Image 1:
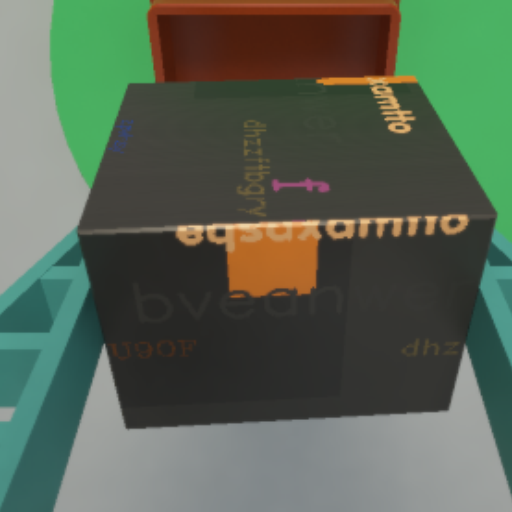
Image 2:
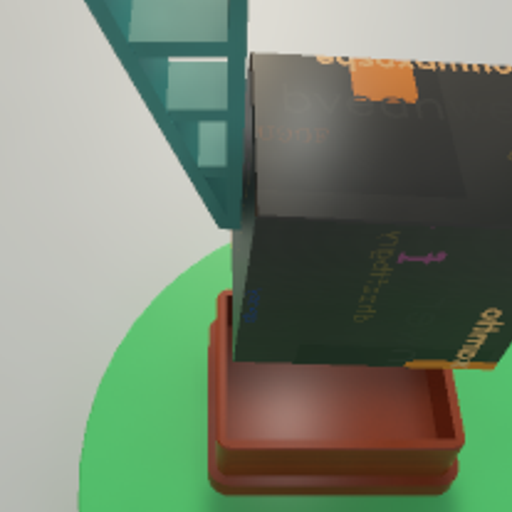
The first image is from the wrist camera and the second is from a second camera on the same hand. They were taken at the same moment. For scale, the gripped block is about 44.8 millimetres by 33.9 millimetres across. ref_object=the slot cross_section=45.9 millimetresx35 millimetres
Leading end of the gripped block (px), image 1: [274, 170]
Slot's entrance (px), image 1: [274, 97]
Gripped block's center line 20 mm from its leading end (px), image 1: [281, 242]
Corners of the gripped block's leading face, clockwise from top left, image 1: [128, 82], [413, 74], [391, 242], [155, 252]
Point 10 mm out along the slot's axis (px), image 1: [274, 118]
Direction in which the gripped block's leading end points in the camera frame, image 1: [-0.07, -0.58, 0.81]
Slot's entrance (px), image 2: [334, 363]
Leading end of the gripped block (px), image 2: [354, 286]
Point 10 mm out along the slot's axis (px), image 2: [339, 339]
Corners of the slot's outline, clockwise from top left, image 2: [225, 295], [429, 295], [456, 439], [226, 439]
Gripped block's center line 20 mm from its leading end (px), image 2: [378, 216]
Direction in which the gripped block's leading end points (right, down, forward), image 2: [-0.07, 0.59, 0.80]
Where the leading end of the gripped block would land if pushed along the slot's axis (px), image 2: [335, 364]
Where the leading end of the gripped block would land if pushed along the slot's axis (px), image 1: [276, 98]
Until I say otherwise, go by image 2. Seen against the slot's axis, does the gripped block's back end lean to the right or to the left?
Right
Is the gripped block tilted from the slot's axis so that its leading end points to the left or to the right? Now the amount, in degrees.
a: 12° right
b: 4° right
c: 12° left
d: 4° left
d
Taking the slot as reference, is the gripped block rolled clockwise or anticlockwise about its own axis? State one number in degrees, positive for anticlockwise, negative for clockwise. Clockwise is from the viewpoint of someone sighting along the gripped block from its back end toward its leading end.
0
